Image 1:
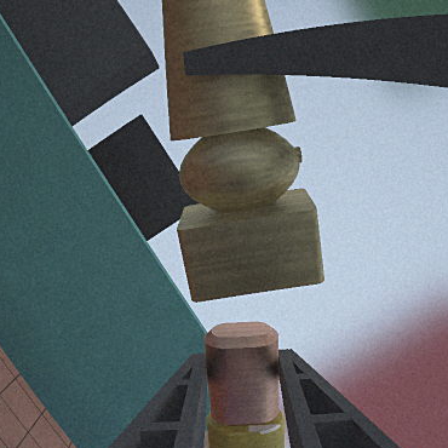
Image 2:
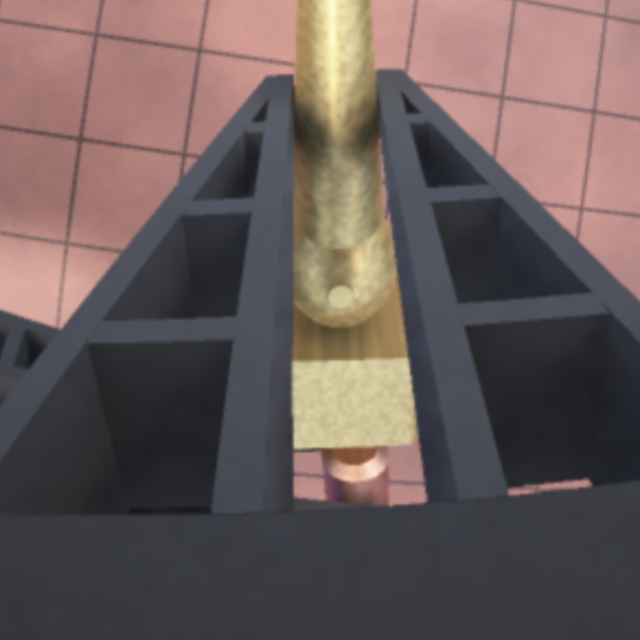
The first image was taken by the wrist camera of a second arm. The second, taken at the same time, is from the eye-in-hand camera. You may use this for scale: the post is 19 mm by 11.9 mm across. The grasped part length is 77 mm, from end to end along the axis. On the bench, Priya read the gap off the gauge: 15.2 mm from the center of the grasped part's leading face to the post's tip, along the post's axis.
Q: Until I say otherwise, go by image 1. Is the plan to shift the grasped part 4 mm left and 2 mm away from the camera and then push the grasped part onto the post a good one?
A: Not yet. Tilt the grasped part's tail end 7° right, pivoting on its leading end. Then make that move, and guide it straight on.
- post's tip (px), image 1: [240, 329]
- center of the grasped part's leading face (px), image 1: [256, 275]
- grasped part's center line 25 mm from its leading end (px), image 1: [239, 172]
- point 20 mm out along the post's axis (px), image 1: [237, 254]
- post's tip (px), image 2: [353, 435]
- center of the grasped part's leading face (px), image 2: [341, 391]
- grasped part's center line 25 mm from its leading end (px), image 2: [338, 262]
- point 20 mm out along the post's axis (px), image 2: [349, 353]
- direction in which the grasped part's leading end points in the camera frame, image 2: [0.00, 0.94, 0.35]
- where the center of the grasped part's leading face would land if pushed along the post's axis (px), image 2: [345, 452]
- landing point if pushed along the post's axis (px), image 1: [257, 331]
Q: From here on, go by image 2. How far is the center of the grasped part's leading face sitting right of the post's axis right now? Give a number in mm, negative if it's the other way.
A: -2
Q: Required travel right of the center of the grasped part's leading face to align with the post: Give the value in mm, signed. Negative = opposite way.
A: 2
